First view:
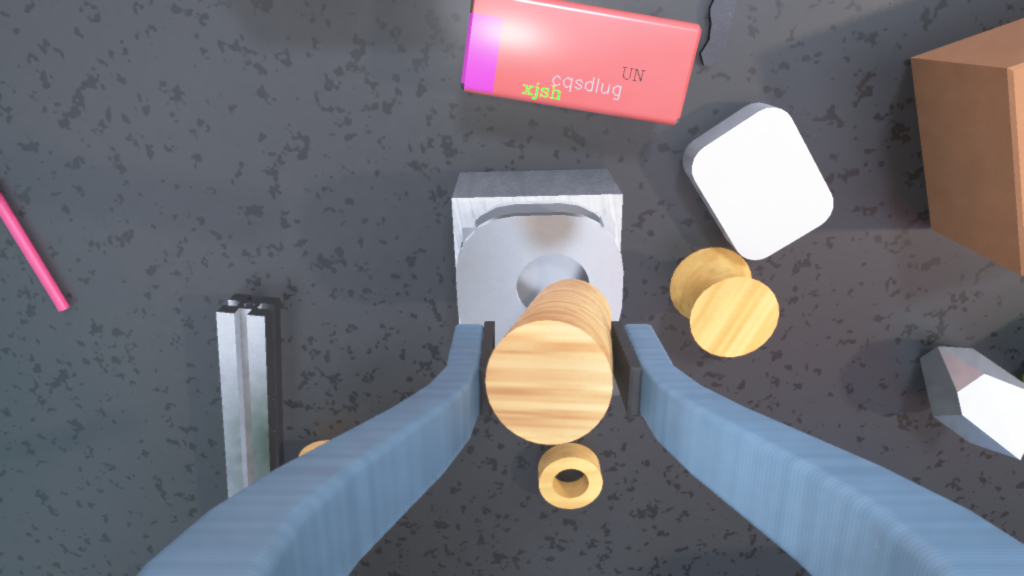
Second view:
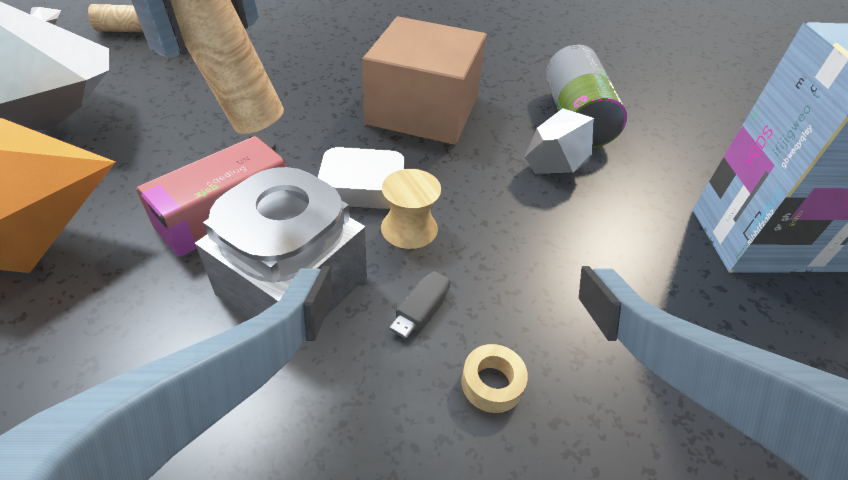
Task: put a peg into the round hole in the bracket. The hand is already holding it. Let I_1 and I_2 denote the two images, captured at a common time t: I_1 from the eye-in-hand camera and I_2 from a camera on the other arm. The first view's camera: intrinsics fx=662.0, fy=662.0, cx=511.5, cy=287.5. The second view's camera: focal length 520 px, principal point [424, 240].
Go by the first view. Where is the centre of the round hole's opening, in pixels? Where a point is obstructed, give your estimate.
[553, 288]
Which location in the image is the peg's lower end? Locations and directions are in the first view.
[570, 319]
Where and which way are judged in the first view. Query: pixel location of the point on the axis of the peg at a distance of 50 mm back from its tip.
[548, 381]
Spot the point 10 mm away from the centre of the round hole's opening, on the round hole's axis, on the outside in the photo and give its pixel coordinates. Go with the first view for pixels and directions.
[555, 304]
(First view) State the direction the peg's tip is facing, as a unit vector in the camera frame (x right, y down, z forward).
[0.15, -0.12, 0.98]
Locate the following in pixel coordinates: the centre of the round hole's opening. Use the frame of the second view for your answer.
[282, 201]
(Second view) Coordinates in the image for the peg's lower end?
[258, 118]
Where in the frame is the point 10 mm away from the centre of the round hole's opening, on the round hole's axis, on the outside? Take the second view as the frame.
[278, 180]
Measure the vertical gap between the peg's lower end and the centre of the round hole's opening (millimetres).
32.2 mm
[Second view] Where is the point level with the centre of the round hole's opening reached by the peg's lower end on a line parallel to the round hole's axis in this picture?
[274, 192]
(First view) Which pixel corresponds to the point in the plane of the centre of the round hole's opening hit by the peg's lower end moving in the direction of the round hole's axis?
[560, 265]
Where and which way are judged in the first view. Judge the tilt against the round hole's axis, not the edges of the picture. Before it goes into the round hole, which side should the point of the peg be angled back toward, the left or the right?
It should be angled back toward the left.
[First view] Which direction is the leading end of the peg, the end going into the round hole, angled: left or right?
right
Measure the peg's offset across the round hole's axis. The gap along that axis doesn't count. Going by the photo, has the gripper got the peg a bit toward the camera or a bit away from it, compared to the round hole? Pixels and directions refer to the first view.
A bit toward the camera, 5.9 mm.
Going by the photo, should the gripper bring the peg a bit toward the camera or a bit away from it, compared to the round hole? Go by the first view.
A bit away from the camera, 5.9 mm.
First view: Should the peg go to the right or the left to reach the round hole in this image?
The left
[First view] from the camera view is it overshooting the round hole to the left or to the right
to the right
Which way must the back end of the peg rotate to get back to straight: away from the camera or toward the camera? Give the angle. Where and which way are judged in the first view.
Away from the camera, 17°
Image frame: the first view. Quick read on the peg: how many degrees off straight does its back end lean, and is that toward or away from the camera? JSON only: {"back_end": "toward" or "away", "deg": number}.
{"back_end": "toward", "deg": 17}
